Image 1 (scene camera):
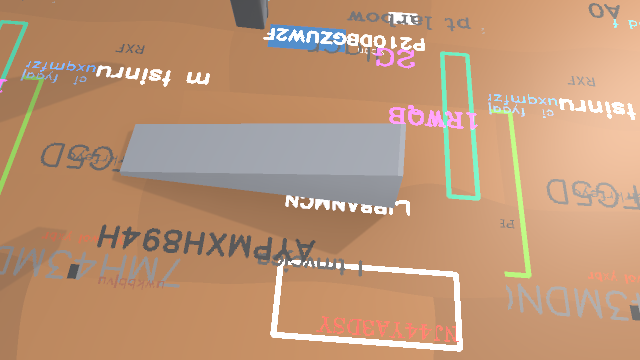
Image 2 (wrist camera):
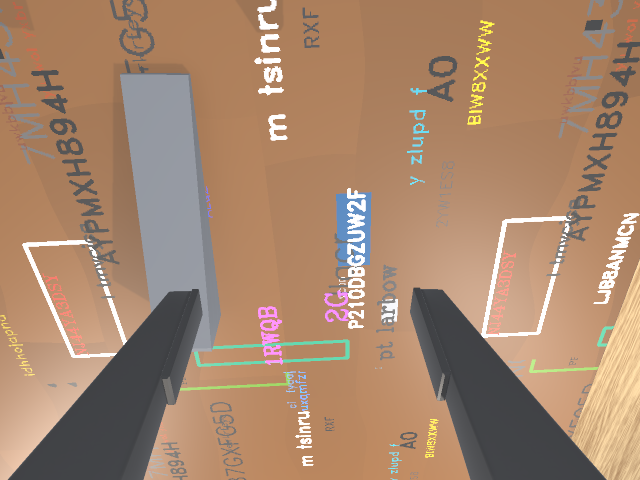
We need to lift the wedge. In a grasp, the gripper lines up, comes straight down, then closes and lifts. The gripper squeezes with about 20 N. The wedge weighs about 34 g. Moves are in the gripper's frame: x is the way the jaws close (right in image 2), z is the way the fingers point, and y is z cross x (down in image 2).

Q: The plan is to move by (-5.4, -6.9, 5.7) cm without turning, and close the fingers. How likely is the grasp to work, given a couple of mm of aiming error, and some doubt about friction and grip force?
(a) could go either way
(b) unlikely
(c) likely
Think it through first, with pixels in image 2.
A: Open fingertips: (42, 26) and (237, 28)
Their height above the table: 0.7 cm
Way in: clear.
Between the pads: nothing. They close 3.3 cm to the side of it.
Answer: b

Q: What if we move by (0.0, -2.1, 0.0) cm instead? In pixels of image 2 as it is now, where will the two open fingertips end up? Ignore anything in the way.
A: (192, 241) and (419, 240)

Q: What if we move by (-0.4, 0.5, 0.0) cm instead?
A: (190, 314) and (397, 313)

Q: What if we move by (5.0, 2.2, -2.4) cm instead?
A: (372, 416) and (592, 412)

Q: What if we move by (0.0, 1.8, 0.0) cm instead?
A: (208, 345) and (404, 343)

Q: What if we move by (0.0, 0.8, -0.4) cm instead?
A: (202, 330) and (410, 328)

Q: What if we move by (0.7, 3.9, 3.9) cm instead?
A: (247, 315) and (398, 314)

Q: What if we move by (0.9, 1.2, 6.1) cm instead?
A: (254, 235) and (400, 235)
